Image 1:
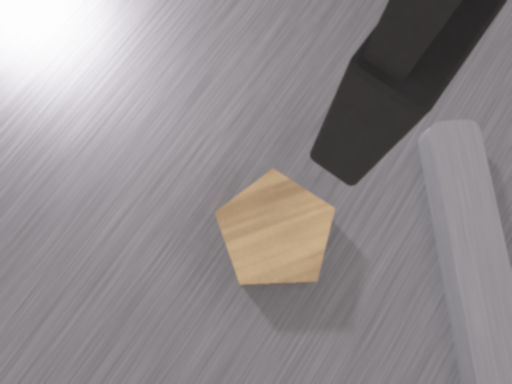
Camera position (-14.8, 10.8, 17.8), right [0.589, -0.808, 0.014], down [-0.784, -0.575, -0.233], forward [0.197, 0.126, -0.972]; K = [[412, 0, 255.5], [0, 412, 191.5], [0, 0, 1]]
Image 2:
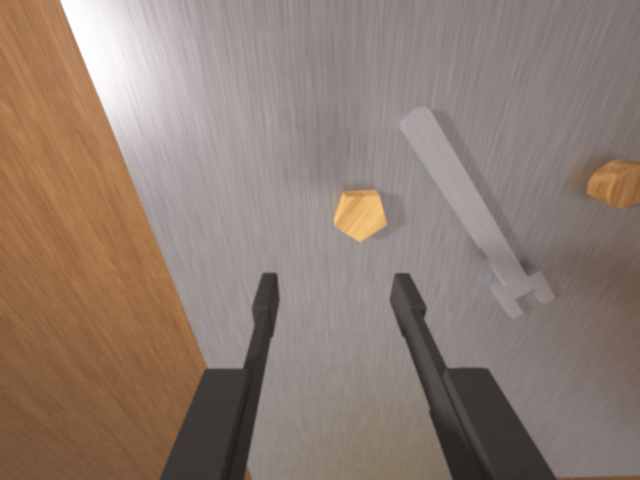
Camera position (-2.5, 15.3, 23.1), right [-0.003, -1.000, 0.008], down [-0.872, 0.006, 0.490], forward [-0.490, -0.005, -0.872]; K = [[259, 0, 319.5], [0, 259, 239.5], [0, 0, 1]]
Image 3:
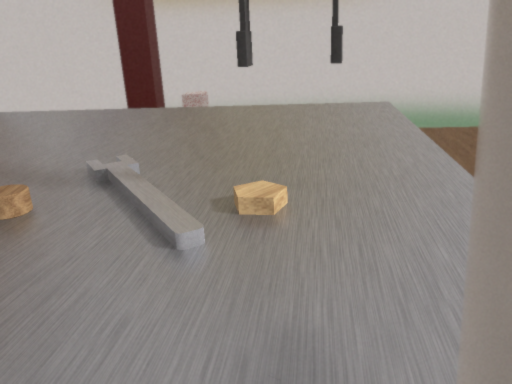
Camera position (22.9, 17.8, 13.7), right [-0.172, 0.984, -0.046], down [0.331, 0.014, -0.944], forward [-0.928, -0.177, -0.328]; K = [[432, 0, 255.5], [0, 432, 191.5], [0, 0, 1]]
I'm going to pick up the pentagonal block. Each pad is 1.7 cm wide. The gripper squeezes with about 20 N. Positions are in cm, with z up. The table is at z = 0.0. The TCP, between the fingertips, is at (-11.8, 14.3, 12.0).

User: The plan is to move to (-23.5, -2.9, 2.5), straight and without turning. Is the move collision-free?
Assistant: Yes

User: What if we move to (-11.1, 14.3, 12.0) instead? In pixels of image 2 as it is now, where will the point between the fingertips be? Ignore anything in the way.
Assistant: (335, 277)

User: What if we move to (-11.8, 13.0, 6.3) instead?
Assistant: (348, 237)

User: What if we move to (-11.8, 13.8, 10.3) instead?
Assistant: (342, 269)

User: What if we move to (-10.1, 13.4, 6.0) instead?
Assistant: (343, 214)

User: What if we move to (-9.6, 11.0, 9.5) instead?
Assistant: (390, 231)

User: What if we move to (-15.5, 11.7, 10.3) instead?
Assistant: (371, 314)

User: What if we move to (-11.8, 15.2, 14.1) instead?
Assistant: (319, 316)

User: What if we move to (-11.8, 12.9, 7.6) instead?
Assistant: (352, 246)
